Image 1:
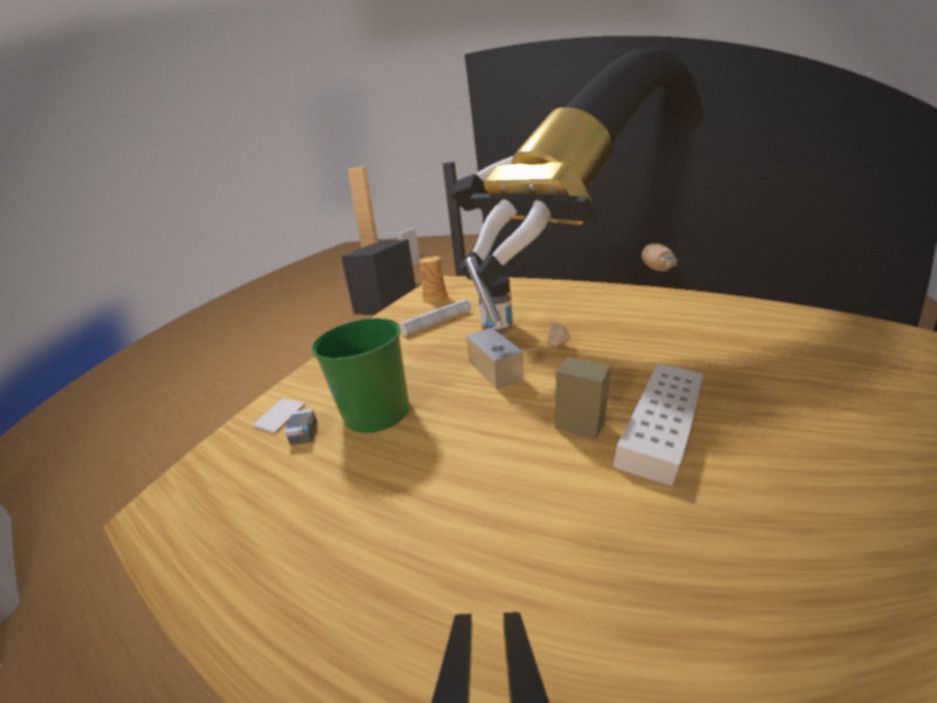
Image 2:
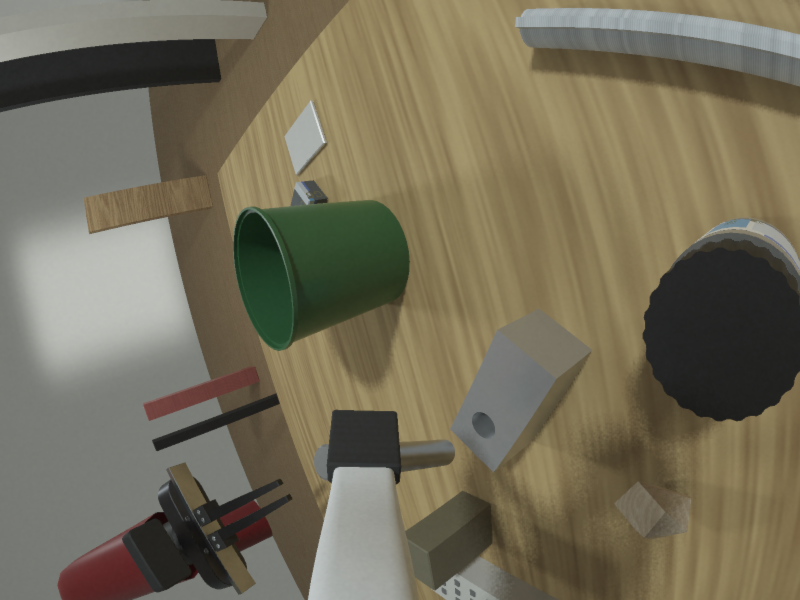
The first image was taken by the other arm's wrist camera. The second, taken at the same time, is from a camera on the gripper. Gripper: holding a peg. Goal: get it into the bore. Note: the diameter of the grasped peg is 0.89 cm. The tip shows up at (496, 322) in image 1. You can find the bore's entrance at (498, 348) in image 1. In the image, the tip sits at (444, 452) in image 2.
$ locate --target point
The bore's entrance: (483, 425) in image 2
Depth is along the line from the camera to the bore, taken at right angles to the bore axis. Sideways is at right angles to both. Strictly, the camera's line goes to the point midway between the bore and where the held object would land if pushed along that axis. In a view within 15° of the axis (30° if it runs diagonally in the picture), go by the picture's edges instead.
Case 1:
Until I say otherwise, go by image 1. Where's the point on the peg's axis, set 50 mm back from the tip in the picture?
(471, 262)
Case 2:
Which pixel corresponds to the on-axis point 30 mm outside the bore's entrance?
(495, 313)
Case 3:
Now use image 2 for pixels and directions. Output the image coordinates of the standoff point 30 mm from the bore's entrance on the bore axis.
(424, 464)
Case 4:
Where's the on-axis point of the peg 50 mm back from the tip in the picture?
(334, 461)
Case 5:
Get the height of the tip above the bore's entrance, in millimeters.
21.7 mm
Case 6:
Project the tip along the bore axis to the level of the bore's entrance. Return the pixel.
(486, 424)
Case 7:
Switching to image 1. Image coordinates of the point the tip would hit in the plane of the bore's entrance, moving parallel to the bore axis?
(498, 347)
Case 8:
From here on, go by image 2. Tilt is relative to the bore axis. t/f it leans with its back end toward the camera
true
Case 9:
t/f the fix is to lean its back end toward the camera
false
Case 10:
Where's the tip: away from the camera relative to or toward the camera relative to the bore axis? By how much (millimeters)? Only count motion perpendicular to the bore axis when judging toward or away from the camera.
toward, 1.6 mm
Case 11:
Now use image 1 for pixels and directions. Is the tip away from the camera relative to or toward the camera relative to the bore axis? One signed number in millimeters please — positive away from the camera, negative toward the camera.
1.6
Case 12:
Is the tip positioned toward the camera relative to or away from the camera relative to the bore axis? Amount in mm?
away, 1.6 mm
